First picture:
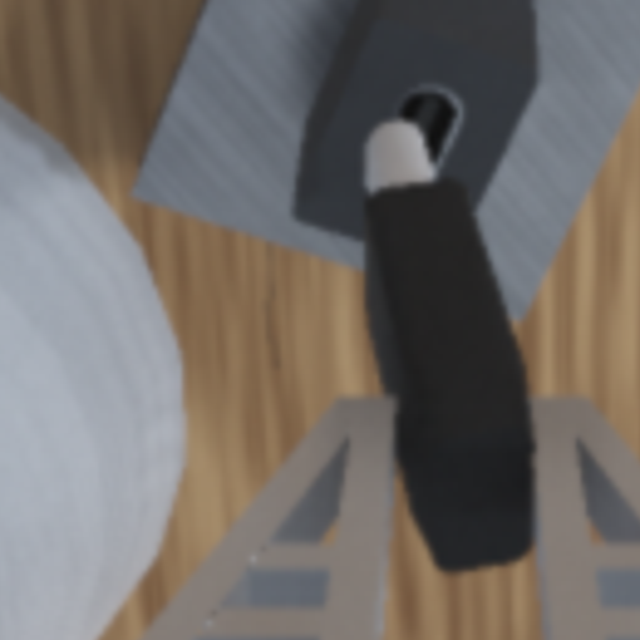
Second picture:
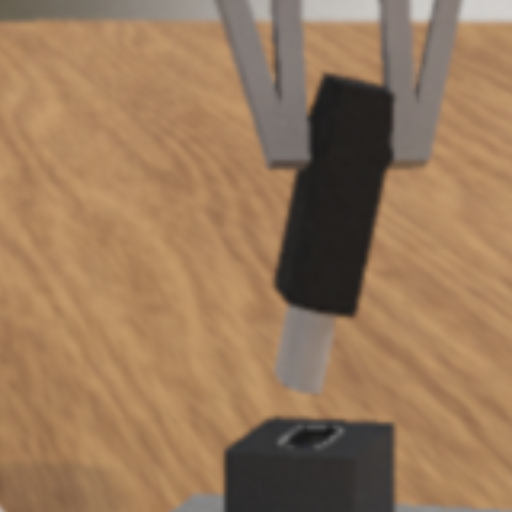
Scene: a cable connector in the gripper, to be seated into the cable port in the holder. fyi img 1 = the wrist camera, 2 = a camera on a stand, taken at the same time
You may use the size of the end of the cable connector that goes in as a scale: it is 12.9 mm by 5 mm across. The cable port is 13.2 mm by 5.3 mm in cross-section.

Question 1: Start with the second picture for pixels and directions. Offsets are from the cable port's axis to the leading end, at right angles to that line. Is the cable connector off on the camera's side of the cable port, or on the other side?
the other side

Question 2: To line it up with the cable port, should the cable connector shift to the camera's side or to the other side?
the camera's side

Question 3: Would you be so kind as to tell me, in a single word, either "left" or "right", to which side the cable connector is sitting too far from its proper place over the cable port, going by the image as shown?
left

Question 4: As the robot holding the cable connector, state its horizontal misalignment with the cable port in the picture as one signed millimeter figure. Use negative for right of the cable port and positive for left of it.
+1.7 mm

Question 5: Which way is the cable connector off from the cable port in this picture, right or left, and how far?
Left, 1.7 mm

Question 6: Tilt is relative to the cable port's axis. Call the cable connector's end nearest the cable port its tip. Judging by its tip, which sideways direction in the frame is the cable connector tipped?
Left
